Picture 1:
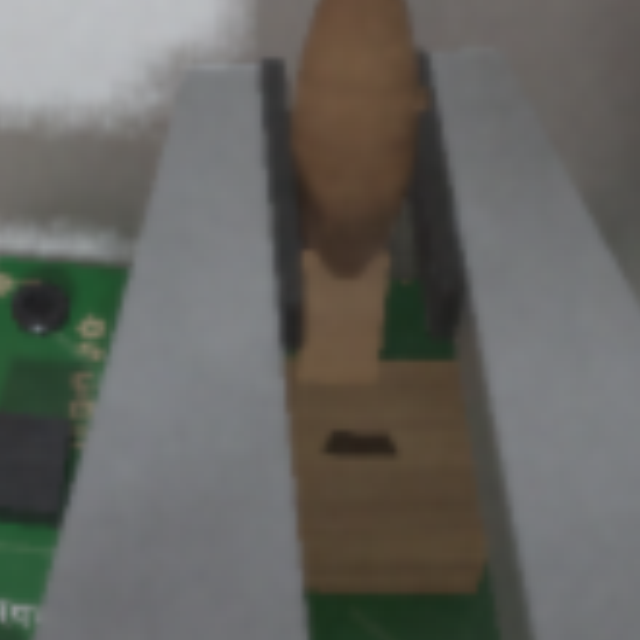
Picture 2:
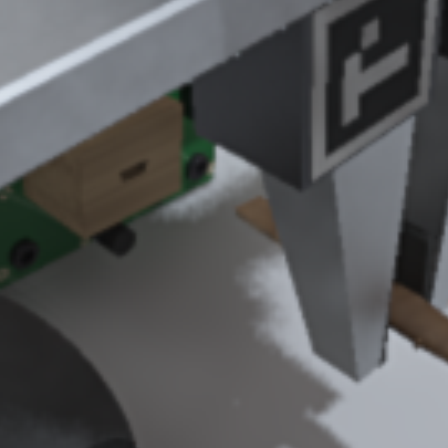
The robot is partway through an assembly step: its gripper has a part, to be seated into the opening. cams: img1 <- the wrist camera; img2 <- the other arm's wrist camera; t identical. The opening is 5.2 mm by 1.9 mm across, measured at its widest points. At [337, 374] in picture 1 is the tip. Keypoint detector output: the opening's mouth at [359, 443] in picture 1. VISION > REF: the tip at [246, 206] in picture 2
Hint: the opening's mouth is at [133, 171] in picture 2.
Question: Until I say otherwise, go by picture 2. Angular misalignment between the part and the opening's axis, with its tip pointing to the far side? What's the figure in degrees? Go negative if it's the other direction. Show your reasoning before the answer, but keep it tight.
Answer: Tip at [246, 206]
20 mm back along its center line: [375, 292]
If it were straight, that would be at [376, 286]
The difference has a component of 1.8 px to the far side
At about 3.86 px/mm, that's 1.8 / 3.86 = 0.5 mm
Its tail end leans asin(0.5 / 20) = 1° that way, so its tip points to the near side
Answer: -1
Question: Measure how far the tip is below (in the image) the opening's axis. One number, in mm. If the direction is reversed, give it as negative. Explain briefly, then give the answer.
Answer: Tip at [246, 206], opening at [133, 171]
Gap along the axis ≈ 18.5 mm
Pushed straight in, it lands at [145, 143]
Its miss has a component of 29.3 px toward the top of the picture
Scale that way ≈ 7.61 px/mm
Offset = 29.3 / 7.61 = 3.9 mm
Answer: -3.9
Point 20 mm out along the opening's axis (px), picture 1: [372, 313]
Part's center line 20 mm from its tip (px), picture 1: [350, 191]
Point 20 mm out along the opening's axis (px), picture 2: [242, 241]
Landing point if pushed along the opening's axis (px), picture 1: [329, 487]
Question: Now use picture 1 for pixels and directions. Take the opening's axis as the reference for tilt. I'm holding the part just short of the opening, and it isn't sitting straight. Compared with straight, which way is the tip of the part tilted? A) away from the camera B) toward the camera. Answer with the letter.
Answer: B
